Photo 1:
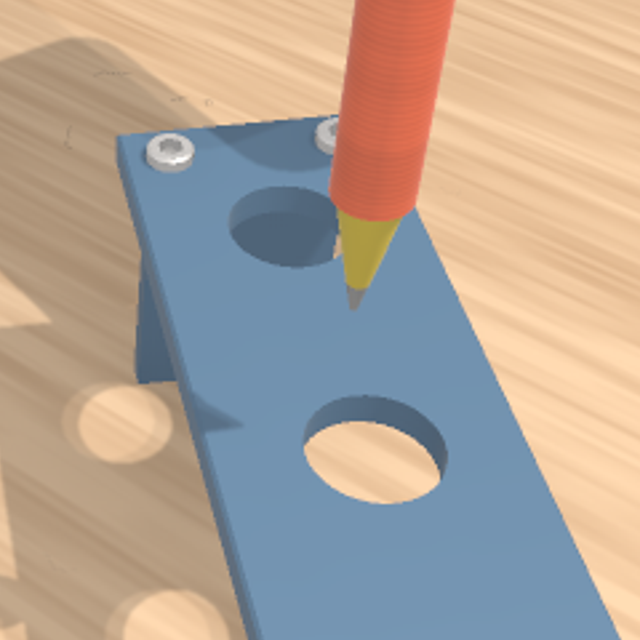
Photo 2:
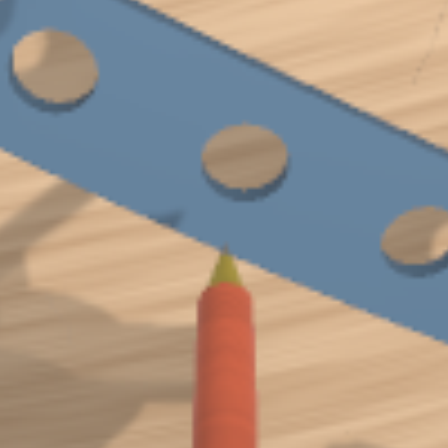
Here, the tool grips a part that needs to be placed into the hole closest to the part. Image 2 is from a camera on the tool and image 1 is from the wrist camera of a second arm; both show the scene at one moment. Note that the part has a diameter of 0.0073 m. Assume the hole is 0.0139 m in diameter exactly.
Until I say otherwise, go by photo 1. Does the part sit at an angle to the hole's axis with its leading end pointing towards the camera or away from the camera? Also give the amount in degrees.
Away, 1 degree
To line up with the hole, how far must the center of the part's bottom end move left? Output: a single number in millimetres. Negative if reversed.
-4.5
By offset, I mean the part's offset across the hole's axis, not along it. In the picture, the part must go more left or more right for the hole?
More right
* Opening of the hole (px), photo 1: [374, 447]
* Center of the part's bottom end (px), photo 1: [353, 307]
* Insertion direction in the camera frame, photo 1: [0.05, 0.73, 0.69]
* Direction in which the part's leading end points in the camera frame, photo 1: [0.07, 0.72, 0.69]
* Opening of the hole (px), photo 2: [245, 163]
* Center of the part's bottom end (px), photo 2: [225, 246]
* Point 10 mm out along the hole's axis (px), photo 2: [246, 195]
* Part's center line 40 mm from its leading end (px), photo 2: [225, 441]
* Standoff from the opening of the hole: 18.9 mm
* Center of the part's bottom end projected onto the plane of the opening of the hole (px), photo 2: [225, 182]
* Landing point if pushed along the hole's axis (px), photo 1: [327, 443]
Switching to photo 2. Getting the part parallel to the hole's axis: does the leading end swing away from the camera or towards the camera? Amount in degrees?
Away, 1 degree
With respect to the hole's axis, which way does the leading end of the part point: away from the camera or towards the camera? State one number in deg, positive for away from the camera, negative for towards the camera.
-1
